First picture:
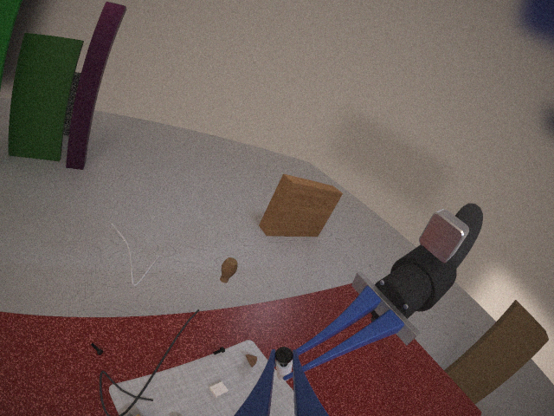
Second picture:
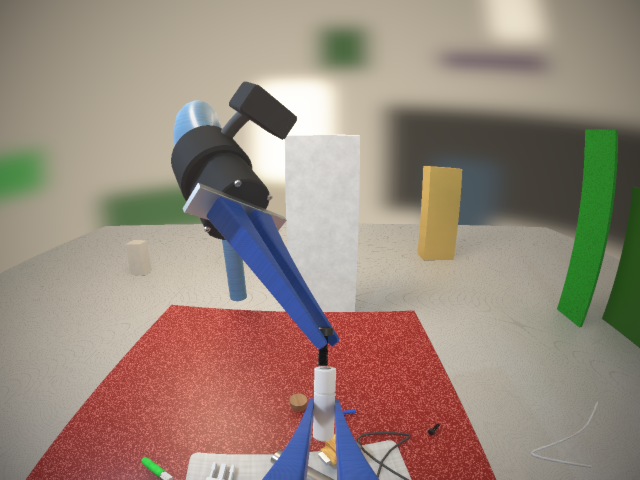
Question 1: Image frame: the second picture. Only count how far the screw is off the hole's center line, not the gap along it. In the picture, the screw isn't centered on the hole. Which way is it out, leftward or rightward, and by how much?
Leftward, 1 mm
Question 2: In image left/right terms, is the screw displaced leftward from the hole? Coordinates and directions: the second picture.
Yes
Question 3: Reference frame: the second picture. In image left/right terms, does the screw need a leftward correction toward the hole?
No
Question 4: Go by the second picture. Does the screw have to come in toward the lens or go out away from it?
in
